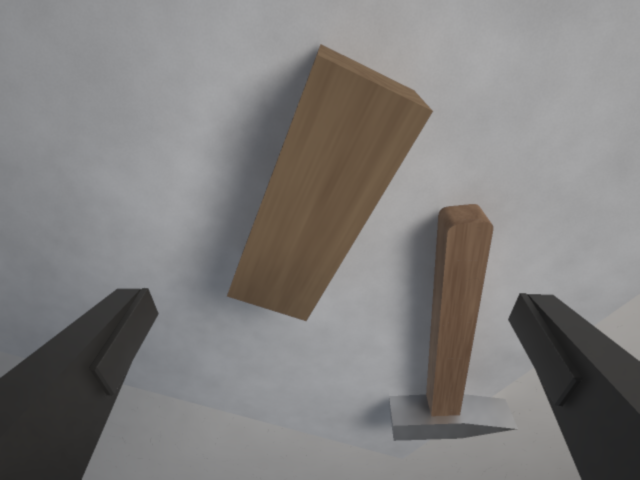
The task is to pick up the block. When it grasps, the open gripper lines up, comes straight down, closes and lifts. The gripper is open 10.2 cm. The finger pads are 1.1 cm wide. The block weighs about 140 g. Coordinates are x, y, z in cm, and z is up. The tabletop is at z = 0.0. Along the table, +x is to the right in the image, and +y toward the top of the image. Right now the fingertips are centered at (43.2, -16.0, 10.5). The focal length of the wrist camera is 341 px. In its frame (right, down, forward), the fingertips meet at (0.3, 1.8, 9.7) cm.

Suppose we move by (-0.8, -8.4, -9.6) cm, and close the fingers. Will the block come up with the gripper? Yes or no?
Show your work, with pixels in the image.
Open fingertips: (240, 286) and (395, 288)
Their height above the table: 0.9 cm
Way in: clear.
The fingers overlap it by 2.8 cm from their tips.
They only catch its edge, so the first finger pushes it aside.
Answer: No

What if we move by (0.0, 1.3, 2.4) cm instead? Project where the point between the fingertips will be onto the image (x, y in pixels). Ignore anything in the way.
(330, 345)

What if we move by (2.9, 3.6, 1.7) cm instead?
(491, 232)
